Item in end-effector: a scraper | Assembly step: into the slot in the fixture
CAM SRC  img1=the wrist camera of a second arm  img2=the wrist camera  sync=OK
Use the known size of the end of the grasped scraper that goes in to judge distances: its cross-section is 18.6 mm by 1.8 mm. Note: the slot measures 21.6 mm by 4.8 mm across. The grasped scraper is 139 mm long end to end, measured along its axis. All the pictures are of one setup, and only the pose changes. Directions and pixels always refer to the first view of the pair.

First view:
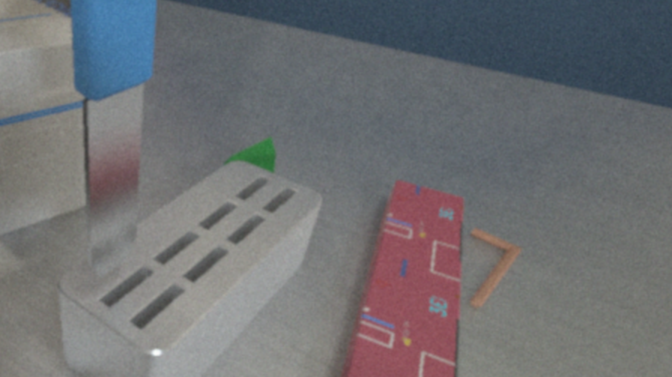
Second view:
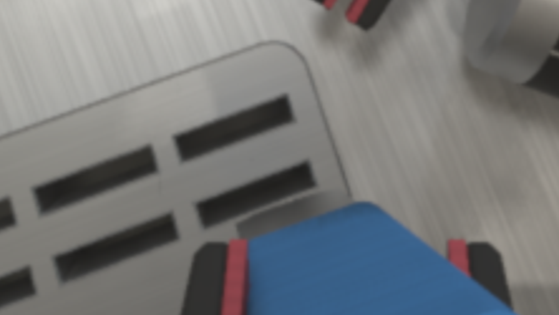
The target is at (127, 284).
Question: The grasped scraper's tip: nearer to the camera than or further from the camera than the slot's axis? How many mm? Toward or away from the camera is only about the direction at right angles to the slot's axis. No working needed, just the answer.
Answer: nearer, 1.6 mm
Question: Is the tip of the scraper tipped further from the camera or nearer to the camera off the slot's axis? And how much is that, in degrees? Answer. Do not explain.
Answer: 0°
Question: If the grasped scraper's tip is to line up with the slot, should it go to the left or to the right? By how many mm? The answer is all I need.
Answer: right, 4.8 mm
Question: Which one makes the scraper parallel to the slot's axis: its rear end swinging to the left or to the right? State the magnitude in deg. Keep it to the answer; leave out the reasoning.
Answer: 0°

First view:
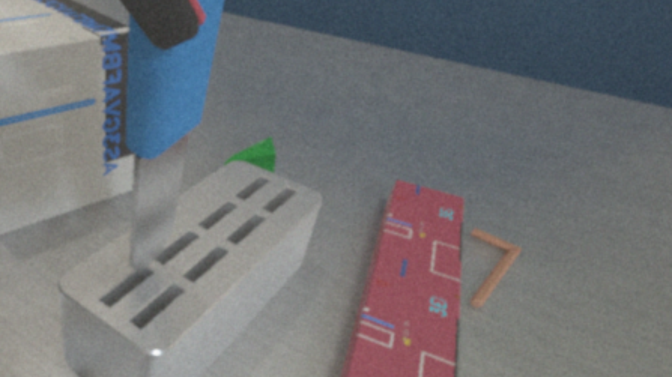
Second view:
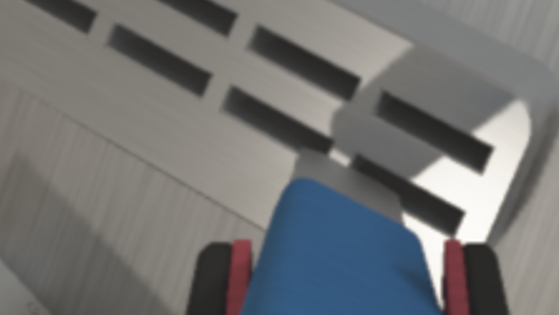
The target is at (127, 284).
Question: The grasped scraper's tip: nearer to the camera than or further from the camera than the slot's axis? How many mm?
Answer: further, 8.2 mm
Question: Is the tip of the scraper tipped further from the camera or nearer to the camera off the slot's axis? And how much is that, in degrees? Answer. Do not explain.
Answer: further, 17°
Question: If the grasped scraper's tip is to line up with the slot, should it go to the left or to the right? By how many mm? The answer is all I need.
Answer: left, 6.8 mm

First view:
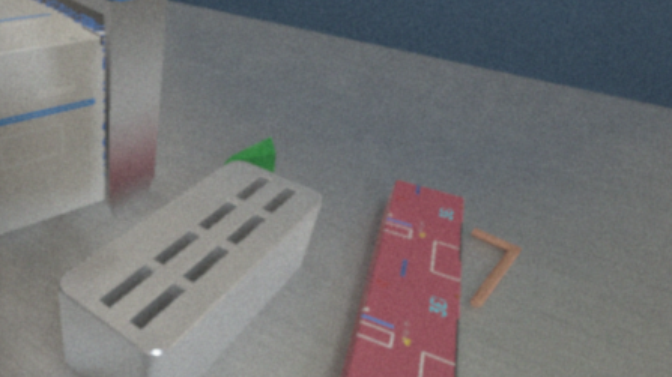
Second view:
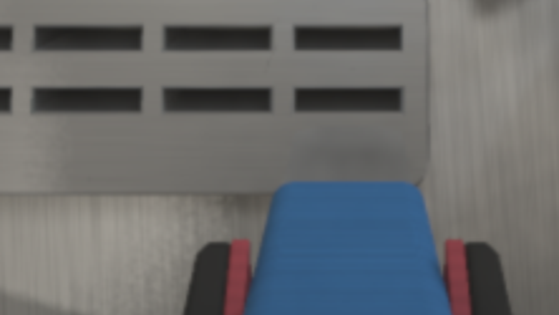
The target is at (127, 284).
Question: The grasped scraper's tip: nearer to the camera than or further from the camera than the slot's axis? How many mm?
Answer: 0.0 mm
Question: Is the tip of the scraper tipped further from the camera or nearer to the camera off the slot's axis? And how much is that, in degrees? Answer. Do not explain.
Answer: 0°
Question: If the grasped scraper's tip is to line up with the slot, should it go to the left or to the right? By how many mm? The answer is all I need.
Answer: right, 0.2 mm
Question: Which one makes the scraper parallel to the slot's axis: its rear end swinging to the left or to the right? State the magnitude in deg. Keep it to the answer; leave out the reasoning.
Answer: 0°

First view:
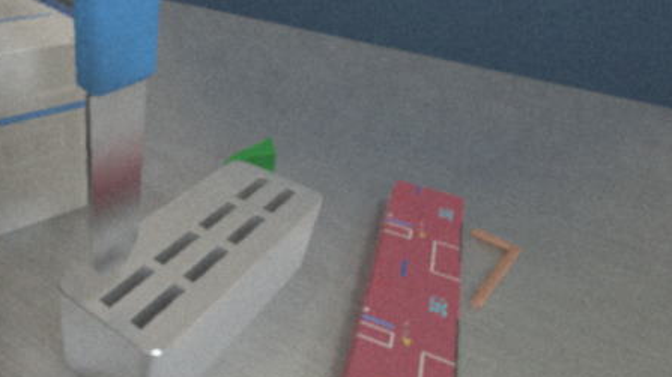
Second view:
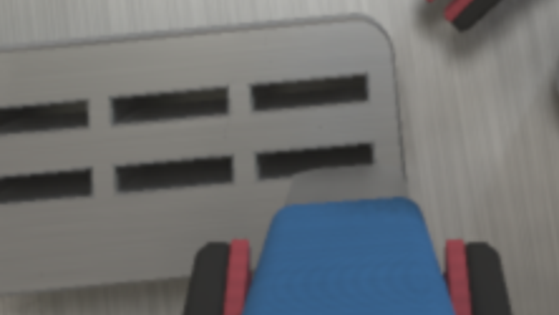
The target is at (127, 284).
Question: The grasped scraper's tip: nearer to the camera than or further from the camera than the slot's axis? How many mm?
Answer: nearer, 4.3 mm
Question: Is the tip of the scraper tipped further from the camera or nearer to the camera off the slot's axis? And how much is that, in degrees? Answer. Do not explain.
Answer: 0°
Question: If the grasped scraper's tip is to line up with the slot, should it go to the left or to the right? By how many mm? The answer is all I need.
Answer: right, 4.2 mm
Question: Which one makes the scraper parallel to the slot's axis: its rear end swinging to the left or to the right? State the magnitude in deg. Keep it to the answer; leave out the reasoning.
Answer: 0°

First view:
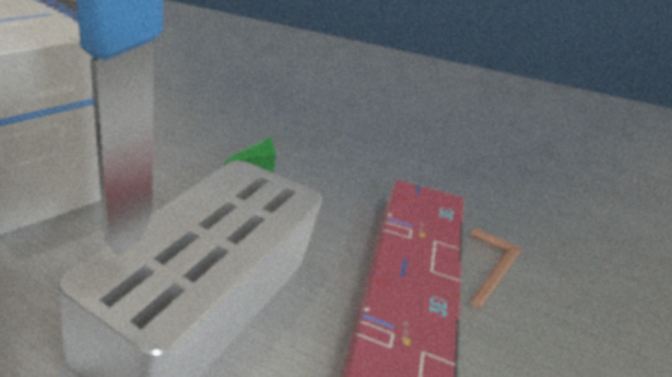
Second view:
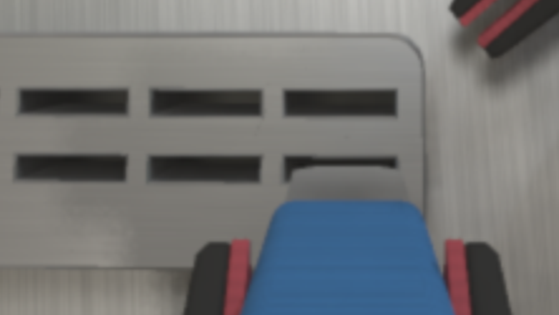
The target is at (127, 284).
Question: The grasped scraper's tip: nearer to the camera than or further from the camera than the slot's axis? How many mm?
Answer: nearer, 3.5 mm
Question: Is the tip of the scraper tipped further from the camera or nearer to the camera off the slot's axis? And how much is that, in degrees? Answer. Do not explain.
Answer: further, 1°
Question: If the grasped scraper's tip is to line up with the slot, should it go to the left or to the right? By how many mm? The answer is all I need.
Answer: left, 0.3 mm
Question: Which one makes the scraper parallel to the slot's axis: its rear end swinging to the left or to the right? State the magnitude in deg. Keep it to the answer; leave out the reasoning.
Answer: right, 3°
